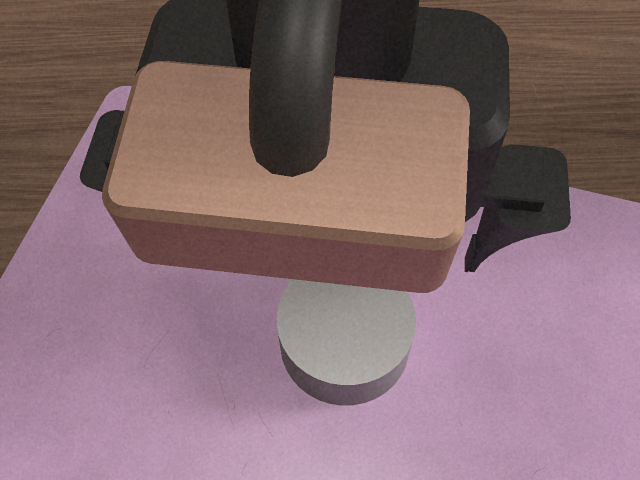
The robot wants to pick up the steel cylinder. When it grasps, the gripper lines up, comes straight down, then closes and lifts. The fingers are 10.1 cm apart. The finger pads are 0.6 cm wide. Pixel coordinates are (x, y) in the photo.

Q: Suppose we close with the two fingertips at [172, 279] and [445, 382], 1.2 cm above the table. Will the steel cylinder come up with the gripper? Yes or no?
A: Yes
